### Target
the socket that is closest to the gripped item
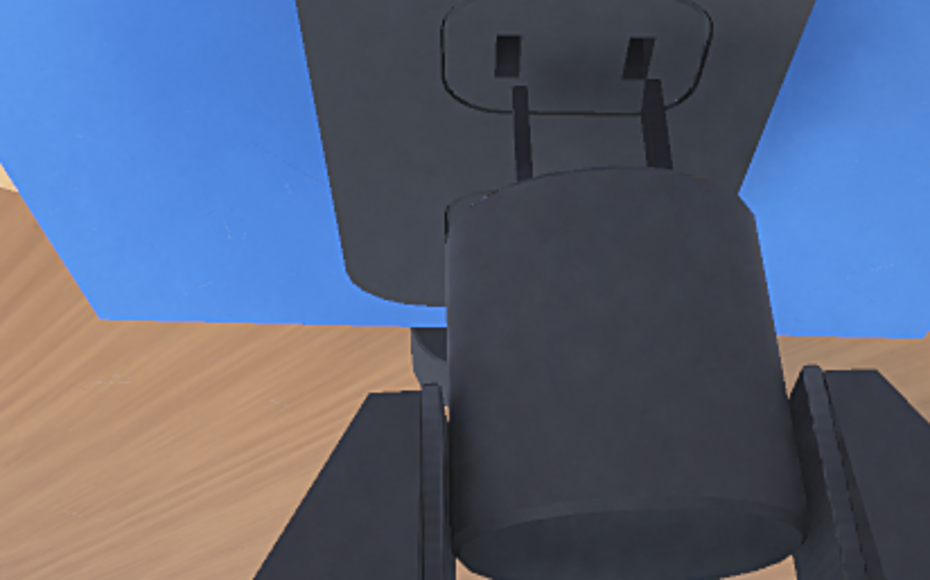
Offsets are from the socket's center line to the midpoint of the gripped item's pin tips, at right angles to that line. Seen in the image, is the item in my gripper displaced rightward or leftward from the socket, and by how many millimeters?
Rightward, 1.0 mm
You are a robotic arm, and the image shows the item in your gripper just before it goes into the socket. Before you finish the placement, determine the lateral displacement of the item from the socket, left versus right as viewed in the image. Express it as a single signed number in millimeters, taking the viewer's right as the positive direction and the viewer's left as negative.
+1.0 mm
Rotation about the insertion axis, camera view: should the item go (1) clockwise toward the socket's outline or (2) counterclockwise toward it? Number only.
1
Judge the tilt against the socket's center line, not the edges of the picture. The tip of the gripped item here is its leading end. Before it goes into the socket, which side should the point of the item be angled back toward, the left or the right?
It should be angled back toward the right.
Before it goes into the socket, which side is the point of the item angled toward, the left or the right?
It's angled toward the left.
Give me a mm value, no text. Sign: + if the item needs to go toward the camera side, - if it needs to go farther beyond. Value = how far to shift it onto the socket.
2.5
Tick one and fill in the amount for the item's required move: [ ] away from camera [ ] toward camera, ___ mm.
Toward camera, 2.5 mm
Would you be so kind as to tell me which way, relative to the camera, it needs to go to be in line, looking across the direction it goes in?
Toward the camera
